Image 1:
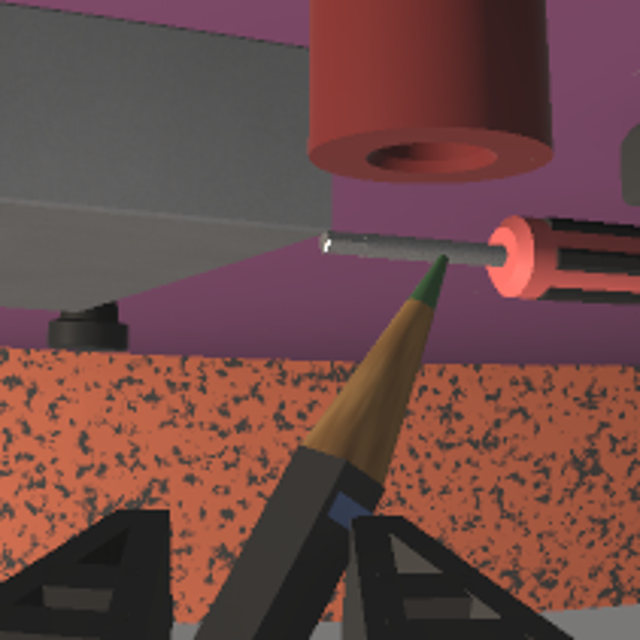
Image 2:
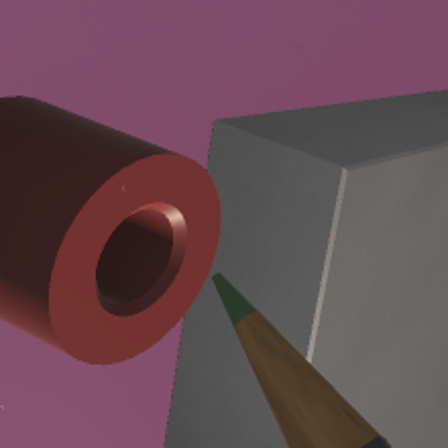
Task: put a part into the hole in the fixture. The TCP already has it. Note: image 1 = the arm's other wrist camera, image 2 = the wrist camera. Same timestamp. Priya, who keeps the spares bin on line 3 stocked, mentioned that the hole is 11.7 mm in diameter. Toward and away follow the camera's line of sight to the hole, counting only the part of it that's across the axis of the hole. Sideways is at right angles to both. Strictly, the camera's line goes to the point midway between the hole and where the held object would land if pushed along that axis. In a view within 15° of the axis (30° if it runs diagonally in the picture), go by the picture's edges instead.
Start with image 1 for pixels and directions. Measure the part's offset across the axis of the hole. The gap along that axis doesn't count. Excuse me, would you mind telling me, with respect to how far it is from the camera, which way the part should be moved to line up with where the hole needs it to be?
Nearer the camera
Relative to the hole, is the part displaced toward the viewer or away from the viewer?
Away from the viewer
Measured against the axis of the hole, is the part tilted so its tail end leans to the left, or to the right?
Left
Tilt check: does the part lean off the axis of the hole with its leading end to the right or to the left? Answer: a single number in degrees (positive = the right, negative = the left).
23
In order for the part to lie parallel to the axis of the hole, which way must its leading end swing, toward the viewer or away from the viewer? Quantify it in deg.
Toward, 21 degrees
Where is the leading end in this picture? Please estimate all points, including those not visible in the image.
(444, 257)
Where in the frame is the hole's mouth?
(431, 158)
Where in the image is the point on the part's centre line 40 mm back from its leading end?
(269, 604)
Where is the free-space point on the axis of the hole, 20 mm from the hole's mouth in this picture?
(431, 349)
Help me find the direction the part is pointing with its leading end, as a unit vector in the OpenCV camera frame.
[0.47, -0.78, 0.41]
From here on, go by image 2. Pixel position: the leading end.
(215, 275)
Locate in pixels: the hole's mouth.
(143, 259)
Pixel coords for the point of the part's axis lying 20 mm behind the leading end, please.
(316, 421)
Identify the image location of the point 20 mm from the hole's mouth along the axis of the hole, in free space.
(279, 321)
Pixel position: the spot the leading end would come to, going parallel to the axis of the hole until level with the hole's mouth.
(147, 245)
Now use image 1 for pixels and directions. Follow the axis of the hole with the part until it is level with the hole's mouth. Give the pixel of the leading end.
(443, 161)
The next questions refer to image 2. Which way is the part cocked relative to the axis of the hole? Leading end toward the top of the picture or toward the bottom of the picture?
Up
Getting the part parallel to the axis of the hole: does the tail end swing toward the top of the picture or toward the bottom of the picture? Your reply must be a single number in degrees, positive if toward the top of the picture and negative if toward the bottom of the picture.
28
